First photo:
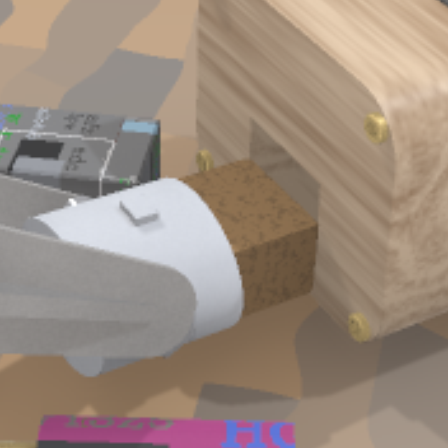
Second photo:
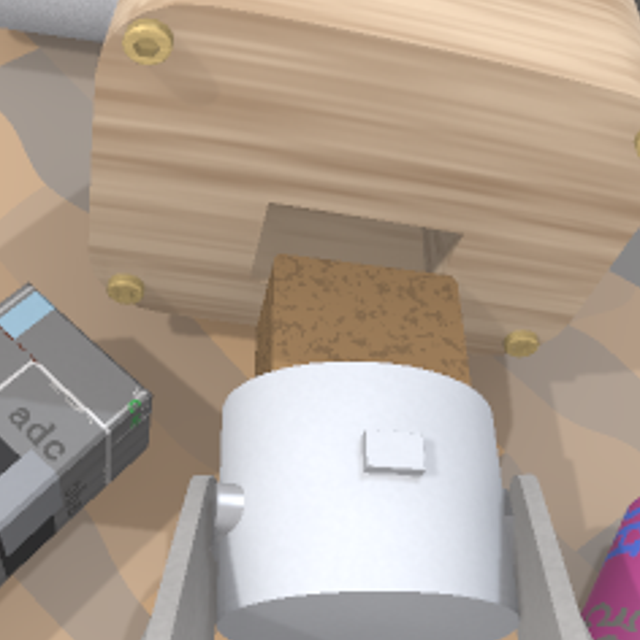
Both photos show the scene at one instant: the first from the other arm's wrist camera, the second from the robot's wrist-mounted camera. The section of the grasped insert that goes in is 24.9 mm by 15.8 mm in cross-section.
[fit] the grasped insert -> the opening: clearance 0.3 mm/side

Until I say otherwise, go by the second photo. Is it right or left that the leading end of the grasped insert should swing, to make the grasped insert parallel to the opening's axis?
right

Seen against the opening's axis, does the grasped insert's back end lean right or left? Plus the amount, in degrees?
2° right
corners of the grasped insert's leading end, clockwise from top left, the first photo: (252, 160), (318, 223), (313, 287), (248, 221)
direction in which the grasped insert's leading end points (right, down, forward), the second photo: [-0.09, -0.81, 0.57]
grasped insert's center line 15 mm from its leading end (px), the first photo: (215, 244)
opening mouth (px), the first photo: (282, 184)

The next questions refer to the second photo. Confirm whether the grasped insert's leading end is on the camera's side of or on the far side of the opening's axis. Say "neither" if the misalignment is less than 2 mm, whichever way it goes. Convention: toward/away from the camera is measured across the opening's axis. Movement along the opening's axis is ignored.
far side

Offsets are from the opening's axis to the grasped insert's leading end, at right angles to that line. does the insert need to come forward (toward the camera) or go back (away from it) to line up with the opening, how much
forward, 7.8 mm

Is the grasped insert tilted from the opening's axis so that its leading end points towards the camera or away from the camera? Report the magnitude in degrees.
1° away

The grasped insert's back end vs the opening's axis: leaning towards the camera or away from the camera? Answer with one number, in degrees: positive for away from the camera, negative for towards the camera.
-1
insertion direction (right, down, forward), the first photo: [0.86, -0.22, 0.46]
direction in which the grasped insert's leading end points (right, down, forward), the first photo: [0.85, -0.21, 0.49]
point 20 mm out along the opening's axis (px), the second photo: (352, 386)
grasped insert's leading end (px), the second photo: (353, 298)
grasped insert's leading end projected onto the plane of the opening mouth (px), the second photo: (353, 293)

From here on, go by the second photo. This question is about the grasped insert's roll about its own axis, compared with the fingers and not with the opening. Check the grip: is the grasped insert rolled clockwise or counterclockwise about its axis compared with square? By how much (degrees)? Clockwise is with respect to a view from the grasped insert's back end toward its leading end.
14° clockwise
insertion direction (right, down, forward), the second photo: [-0.05, -0.83, 0.56]
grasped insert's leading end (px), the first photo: (282, 222)
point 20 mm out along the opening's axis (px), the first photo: (191, 213)
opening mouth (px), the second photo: (352, 257)
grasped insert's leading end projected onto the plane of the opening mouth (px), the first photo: (286, 221)
